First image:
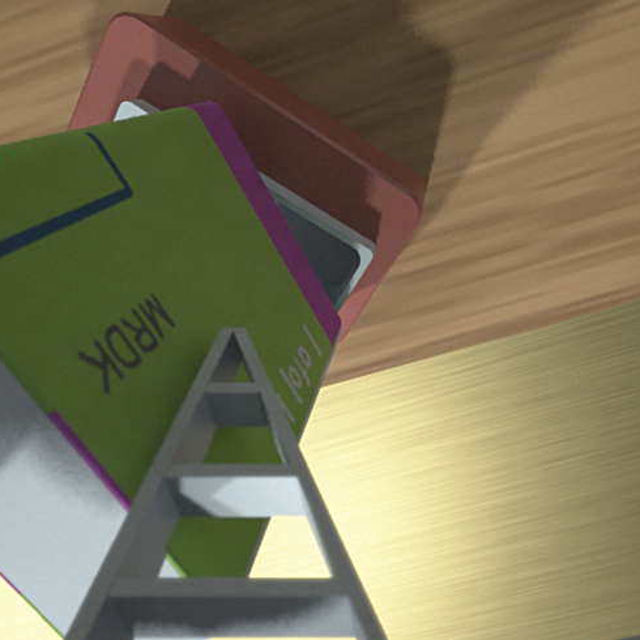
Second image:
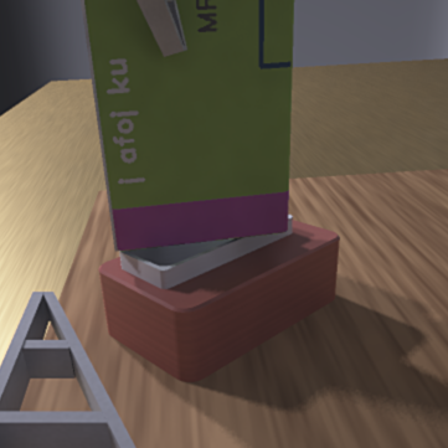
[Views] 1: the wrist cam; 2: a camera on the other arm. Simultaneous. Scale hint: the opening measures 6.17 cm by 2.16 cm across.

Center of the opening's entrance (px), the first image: (232, 223)
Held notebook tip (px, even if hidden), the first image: (249, 238)
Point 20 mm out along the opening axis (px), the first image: (203, 247)
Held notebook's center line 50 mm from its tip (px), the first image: (161, 320)
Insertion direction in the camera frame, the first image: [0.00, -0.42, 0.91]
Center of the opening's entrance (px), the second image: (210, 232)
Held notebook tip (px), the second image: (199, 231)
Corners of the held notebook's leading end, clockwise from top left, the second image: (113, 230), (272, 213), (289, 232), (115, 252)
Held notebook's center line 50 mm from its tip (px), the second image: (191, 82)
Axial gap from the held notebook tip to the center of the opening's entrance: 2 mm
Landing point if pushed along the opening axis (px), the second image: (199, 236)
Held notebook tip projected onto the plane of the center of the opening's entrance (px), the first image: (251, 236)
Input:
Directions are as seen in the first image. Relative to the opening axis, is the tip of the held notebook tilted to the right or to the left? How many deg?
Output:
0 degrees
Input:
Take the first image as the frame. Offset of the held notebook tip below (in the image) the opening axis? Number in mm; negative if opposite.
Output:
3
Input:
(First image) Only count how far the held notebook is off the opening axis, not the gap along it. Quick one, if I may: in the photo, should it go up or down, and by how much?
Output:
Up, 3 mm
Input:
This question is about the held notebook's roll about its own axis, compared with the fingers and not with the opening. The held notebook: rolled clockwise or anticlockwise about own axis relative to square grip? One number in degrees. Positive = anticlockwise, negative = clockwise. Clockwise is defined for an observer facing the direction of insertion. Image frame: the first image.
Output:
24
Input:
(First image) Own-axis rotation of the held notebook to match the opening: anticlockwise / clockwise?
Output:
Anticlockwise
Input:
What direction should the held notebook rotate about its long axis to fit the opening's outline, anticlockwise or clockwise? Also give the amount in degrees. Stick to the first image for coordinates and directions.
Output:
Anticlockwise, 33 degrees
